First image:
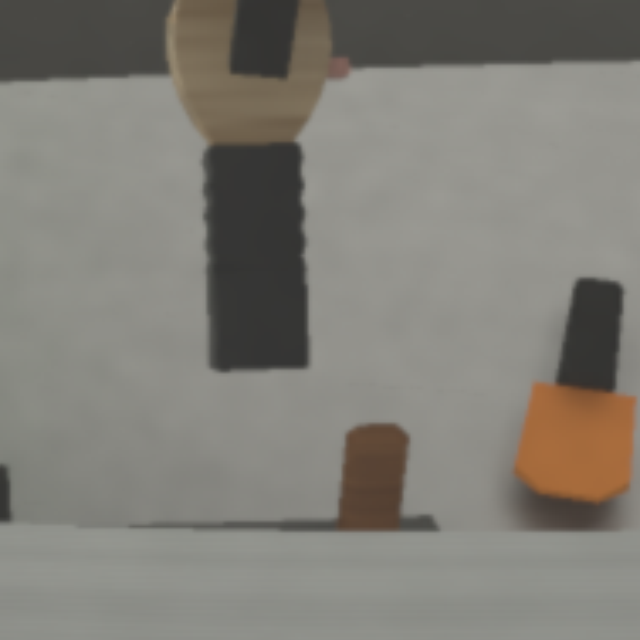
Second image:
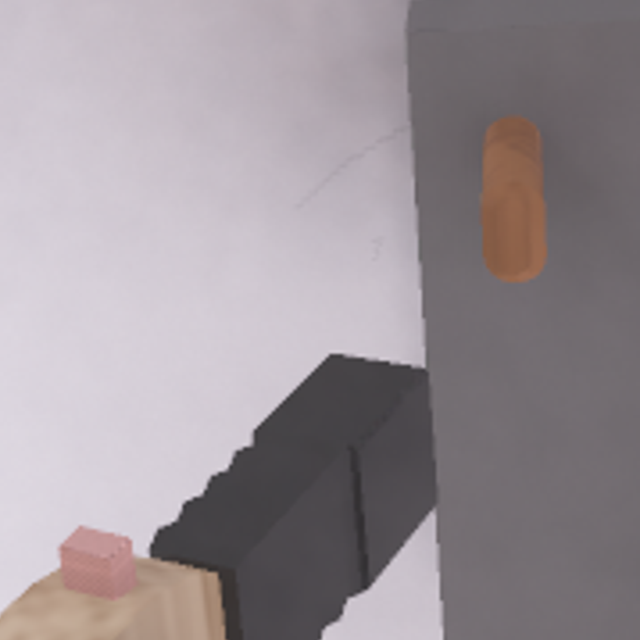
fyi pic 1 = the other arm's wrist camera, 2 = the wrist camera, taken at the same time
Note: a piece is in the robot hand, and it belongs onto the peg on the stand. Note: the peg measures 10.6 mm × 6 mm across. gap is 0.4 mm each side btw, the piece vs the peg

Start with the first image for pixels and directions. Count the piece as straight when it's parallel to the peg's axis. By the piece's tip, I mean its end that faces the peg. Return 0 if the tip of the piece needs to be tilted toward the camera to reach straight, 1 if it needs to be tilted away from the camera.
1

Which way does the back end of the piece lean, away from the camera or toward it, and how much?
Away from the camera, 20 degrees.

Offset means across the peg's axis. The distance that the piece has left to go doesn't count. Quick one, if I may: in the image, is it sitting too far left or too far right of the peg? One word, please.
left

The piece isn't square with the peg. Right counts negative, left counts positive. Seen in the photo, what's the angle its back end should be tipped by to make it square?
-7°

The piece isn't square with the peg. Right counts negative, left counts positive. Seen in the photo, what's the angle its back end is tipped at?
7°

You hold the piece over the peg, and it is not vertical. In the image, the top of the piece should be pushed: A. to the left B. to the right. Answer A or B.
B

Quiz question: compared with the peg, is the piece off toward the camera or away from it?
Away from it

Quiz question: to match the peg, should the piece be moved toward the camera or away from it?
Toward it
